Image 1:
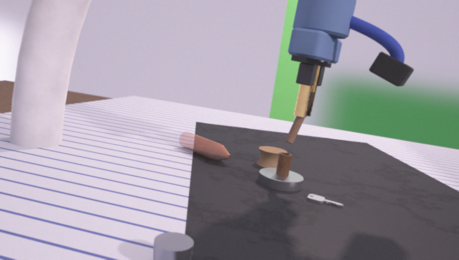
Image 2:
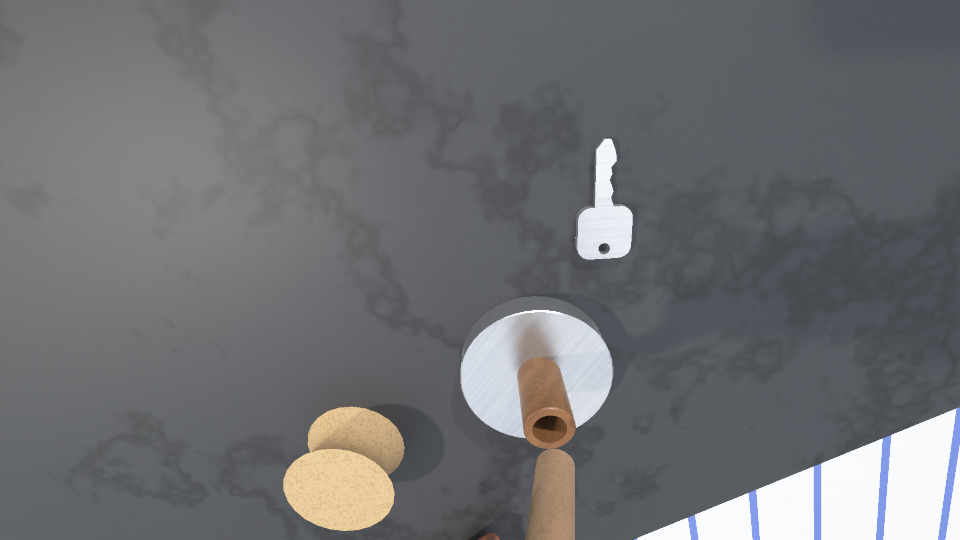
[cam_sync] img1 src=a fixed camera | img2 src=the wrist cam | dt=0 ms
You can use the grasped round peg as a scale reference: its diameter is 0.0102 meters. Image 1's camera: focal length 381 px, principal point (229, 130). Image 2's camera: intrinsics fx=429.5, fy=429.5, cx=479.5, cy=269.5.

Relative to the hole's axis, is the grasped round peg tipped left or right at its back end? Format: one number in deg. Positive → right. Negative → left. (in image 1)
15.0
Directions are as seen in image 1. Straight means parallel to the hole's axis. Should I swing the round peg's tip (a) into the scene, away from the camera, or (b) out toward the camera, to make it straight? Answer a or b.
a
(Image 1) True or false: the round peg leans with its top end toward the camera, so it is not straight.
False
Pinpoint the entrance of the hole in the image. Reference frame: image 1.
(285, 153)
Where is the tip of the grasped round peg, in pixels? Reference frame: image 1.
(288, 142)
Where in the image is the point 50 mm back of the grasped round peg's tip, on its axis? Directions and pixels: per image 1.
(306, 105)
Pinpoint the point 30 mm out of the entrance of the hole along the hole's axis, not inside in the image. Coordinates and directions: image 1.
(289, 130)
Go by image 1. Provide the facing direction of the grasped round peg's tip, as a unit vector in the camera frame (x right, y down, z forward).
[-0.41, 0.91, 0.08]
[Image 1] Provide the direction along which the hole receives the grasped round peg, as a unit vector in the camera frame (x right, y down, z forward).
[-0.14, 0.97, 0.18]
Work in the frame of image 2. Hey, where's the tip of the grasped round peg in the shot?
(555, 463)
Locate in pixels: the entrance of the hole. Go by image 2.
(549, 429)
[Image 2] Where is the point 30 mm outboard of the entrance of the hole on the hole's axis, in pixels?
(567, 519)
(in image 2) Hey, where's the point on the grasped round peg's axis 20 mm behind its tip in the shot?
(551, 516)
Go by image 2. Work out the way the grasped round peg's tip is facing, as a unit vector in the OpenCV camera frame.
[0.21, -0.16, 0.96]
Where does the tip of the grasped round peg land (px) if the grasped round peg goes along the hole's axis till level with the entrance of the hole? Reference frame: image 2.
(548, 425)
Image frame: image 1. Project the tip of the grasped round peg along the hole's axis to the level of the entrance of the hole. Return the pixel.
(286, 154)
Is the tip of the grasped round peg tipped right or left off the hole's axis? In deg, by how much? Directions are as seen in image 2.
Right, 9.1°
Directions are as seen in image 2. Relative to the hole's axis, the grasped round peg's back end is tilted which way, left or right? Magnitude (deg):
Left, 9.1°
